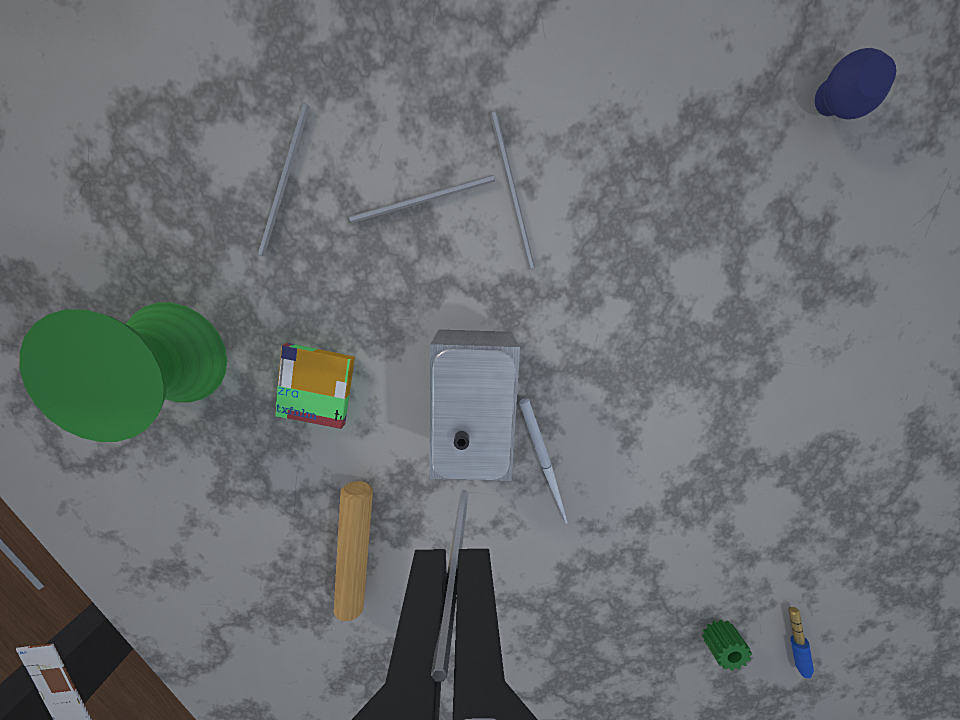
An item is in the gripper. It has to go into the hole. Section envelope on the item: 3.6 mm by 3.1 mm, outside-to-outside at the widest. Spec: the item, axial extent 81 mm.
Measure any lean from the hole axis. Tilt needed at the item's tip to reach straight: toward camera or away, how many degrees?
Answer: Toward, 5°
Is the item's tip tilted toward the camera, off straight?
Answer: No.
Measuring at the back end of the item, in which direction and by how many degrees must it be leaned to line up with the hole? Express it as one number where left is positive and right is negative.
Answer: -3°
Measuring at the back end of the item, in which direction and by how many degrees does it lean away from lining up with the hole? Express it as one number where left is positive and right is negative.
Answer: +3°
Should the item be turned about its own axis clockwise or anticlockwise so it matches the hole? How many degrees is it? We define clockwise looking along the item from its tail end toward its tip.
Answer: Hard to tell from this view: probably between 25° clockwise and 10° anticlockwise. I'd look again from closer, or from another side.
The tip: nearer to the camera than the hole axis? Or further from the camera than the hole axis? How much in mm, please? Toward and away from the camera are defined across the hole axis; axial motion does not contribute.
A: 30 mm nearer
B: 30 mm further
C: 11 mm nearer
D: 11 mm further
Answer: D
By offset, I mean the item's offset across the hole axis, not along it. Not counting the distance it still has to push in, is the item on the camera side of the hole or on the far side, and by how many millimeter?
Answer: On the far side, 11 mm.
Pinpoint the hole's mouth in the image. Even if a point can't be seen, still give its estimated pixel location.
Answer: (461, 442)
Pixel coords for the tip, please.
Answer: (464, 493)
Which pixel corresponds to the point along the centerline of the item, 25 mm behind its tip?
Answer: (459, 527)
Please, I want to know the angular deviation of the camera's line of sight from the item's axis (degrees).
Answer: 28°
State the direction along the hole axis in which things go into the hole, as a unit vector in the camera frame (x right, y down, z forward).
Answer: [-0.01, -0.24, 0.97]
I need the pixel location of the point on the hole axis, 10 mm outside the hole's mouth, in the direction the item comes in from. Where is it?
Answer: (460, 452)
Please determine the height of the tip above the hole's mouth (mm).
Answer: 26 mm
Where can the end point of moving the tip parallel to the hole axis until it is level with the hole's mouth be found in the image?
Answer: (465, 462)
